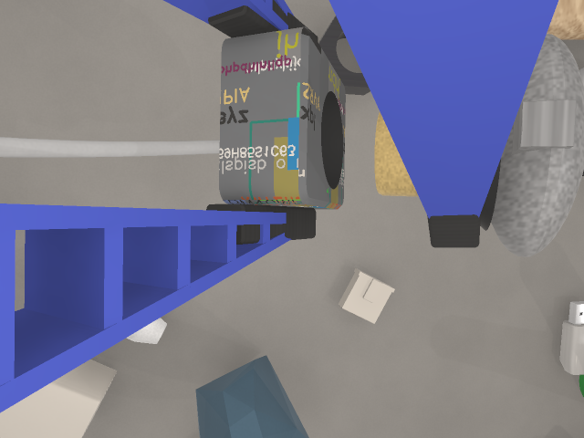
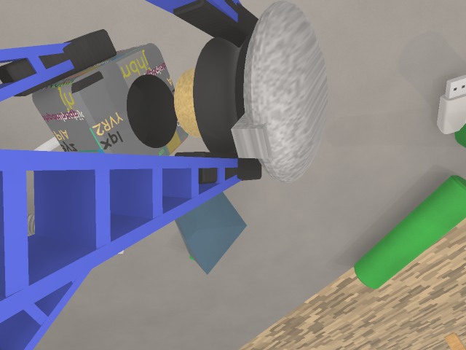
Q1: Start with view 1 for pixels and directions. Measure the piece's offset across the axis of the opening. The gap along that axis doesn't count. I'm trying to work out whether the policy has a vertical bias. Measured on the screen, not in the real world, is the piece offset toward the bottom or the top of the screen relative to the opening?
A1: Bottom
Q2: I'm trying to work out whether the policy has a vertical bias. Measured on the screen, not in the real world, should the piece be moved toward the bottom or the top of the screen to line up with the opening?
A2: Top
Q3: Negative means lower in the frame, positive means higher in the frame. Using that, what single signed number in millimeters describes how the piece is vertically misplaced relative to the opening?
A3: -3.4 mm
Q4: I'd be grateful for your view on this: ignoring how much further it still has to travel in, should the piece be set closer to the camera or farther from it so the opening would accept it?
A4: closer
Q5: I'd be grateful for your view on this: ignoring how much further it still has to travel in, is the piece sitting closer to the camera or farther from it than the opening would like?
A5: farther
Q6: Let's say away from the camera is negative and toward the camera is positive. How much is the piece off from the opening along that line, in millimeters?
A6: -7.7 mm
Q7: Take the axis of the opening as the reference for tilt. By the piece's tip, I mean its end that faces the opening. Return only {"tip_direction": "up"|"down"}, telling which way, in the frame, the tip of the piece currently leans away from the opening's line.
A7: {"tip_direction": "up"}
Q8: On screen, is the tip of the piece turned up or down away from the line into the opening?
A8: up
